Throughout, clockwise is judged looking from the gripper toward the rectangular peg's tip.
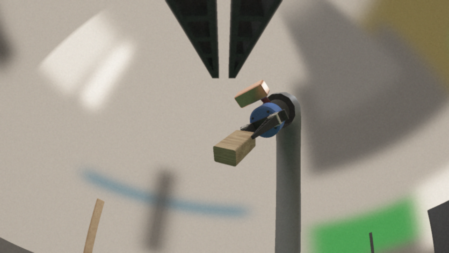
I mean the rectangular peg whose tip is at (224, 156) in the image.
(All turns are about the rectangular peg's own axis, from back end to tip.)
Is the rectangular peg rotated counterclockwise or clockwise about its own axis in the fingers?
counterclockwise
